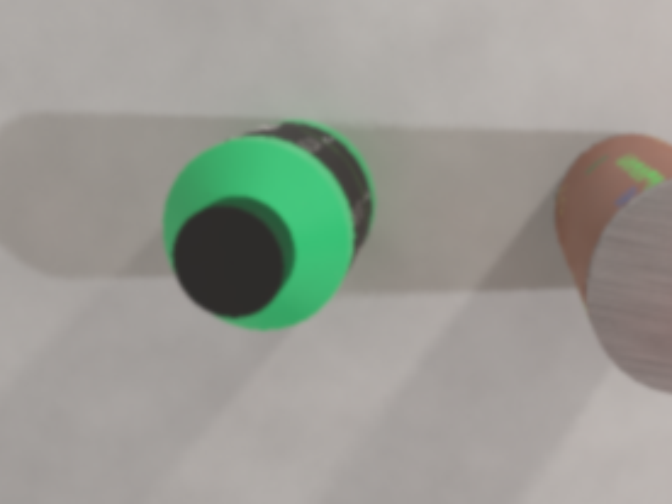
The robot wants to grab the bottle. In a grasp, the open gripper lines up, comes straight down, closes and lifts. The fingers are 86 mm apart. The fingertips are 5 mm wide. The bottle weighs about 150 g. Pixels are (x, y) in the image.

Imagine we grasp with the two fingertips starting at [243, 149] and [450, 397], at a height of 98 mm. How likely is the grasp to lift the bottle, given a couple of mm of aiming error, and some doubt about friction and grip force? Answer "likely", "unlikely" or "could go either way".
unlikely
